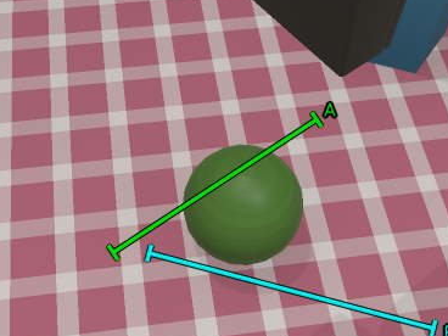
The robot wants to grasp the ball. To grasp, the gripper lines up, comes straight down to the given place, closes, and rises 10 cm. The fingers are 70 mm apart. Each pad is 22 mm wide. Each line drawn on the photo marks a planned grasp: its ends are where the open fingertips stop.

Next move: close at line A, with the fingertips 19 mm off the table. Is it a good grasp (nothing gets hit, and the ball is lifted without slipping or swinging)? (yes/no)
yes
